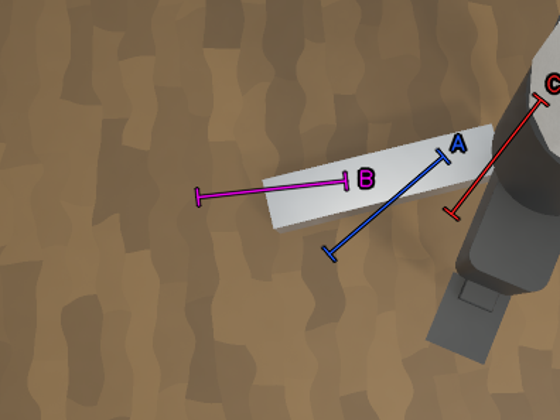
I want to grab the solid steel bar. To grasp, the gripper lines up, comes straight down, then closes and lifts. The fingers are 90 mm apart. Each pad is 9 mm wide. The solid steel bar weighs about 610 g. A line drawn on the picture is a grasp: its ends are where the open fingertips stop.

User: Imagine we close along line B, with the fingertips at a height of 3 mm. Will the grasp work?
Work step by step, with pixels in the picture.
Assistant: Open fingertips: [197, 197] and [345, 181]
Way in: a finger hits the solid steel bar at [362, 181].
Answer: No
